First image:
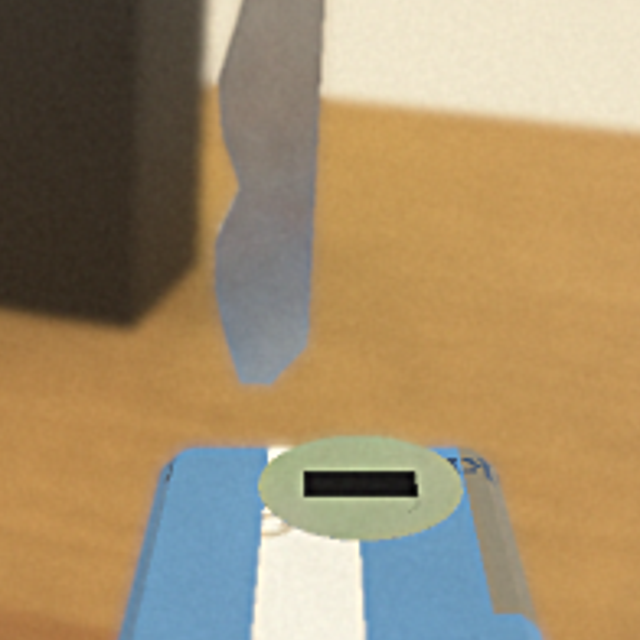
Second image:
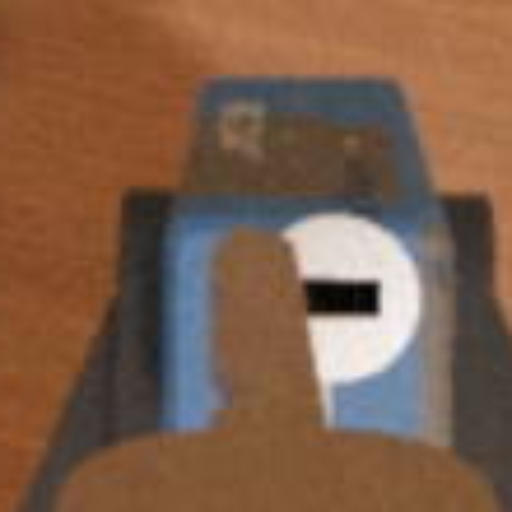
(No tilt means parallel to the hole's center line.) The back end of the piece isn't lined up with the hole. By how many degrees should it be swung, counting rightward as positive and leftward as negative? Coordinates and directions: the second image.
-3°
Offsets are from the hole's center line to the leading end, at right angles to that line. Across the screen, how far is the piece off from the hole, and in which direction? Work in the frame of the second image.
6.5 mm to the left
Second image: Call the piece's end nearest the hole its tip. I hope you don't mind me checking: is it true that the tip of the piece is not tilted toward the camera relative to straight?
No
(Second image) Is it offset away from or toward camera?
Toward
